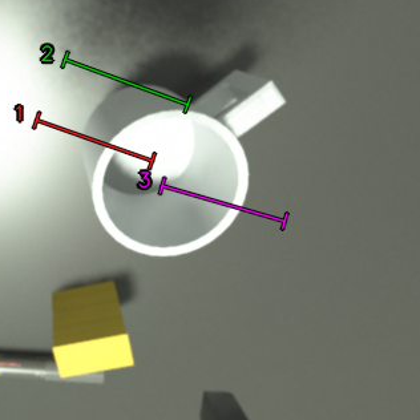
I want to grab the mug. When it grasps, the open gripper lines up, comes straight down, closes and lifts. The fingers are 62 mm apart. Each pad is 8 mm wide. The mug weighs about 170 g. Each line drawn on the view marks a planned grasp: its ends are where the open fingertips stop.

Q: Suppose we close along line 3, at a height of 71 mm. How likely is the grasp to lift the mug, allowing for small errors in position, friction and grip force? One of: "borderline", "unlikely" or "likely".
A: likely
